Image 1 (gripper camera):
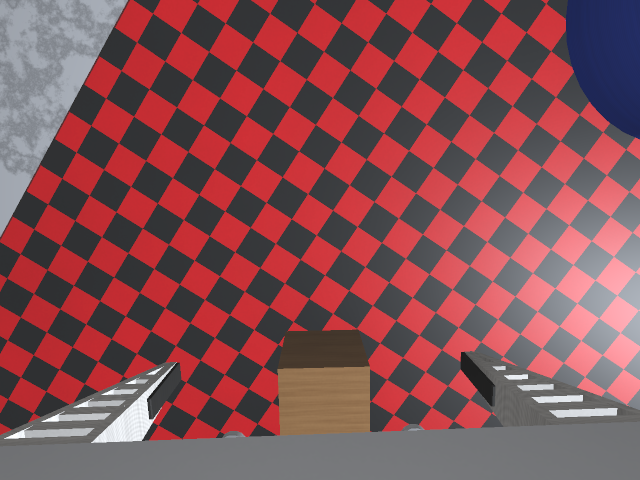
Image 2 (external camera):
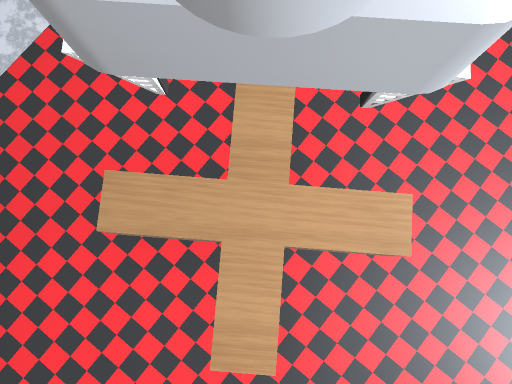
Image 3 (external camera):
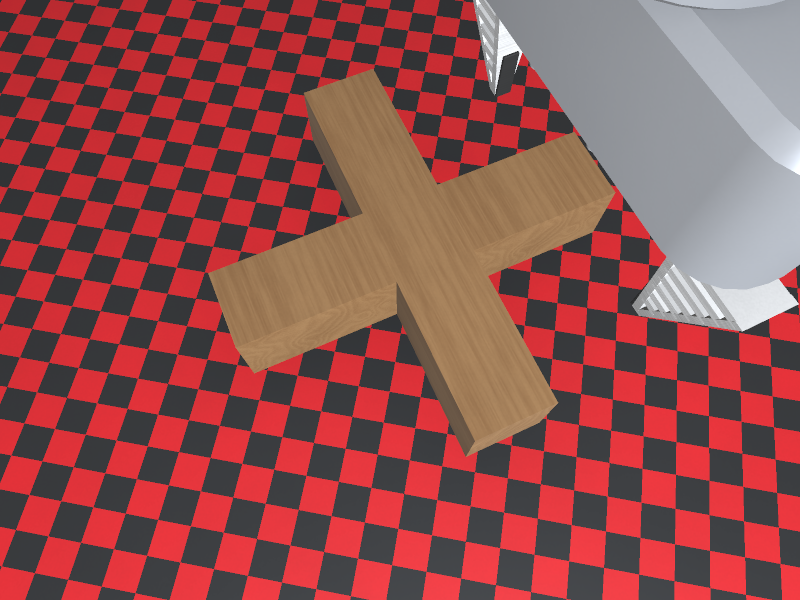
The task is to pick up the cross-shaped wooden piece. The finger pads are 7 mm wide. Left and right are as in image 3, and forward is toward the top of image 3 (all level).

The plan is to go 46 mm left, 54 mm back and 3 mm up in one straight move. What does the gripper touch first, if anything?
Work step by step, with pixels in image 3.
Path of the gripper's tip: (565, 189) to (453, 313)
Height above the table: 14 mm to 18 mm
After 50 mm, a finger hits the cross-shaped wooden piece at (405, 130).
Answer: The cross-shaped wooden piece
